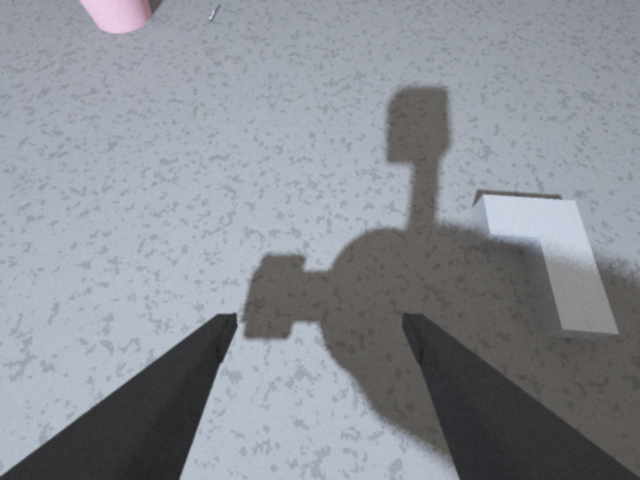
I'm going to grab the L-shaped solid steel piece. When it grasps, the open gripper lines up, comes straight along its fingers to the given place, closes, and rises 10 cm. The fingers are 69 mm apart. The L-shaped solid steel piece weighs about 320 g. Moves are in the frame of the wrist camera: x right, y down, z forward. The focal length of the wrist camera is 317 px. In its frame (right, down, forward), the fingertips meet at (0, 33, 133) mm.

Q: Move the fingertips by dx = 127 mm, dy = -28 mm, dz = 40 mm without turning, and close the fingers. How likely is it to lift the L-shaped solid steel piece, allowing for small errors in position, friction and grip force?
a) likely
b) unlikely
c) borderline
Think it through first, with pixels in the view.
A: Open fingertips: (488, 249) and (614, 249)
Their height above the table: 9 mm
Way in: clear.
The fingers overlap it by 14 mm from their tips.
Width at the pads: 25 mm
Once gripped, the pads press on it head-on.
Weight: about 320 g
Center of mass: (543, 253)
The pads can hold that.
Answer: a

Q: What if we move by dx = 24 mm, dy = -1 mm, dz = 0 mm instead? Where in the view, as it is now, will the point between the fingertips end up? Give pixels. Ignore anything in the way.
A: (377, 316)
